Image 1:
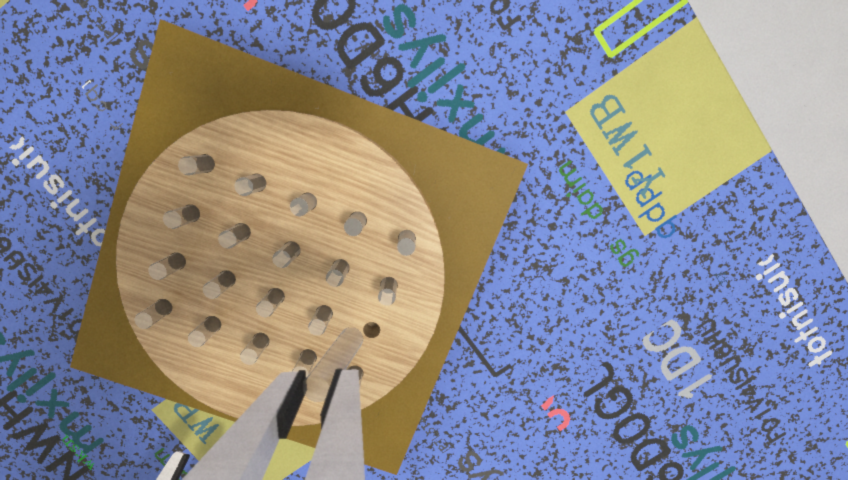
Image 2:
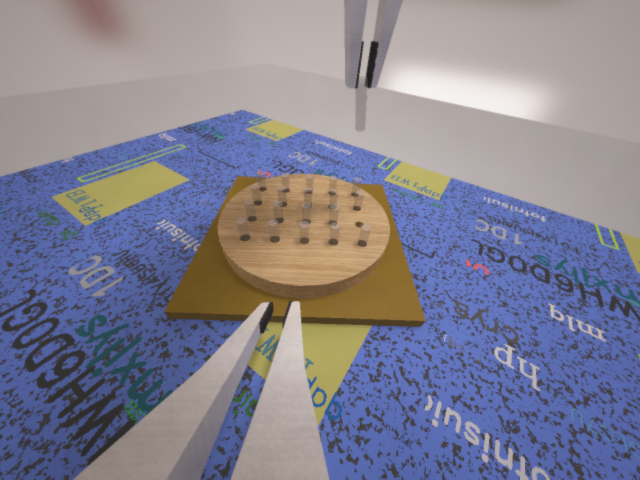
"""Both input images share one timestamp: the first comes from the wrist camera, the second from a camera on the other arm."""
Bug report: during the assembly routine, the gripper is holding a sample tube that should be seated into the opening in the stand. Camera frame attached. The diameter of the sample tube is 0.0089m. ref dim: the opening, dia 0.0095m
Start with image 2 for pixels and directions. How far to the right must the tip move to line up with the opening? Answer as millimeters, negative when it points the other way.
16
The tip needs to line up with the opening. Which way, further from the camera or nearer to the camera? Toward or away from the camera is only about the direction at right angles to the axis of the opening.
Nearer
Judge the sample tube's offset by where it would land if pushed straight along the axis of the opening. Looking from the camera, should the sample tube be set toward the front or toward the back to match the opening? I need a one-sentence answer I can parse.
It should be set toward the front.
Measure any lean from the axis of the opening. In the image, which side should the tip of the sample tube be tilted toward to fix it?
Left
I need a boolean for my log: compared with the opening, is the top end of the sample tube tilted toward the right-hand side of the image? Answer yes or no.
no
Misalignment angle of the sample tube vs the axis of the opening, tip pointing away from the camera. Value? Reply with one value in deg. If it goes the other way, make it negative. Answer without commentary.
7.2
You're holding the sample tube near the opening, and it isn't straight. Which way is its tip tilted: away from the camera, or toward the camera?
away
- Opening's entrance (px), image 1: (371, 330)
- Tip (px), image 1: (352, 337)
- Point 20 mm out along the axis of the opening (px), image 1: (368, 345)
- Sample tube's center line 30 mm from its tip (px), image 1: (324, 377)
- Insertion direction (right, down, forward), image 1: [-0.01, -0.21, 0.98]
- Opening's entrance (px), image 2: (359, 224)
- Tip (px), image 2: (360, 129)
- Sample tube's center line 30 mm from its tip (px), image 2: (361, 89)
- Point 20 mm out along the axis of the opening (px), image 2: (362, 209)
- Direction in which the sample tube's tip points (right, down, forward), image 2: [0.09, 0.63, 0.77]
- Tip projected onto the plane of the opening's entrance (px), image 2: (347, 207)
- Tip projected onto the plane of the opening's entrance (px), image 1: (371, 275)
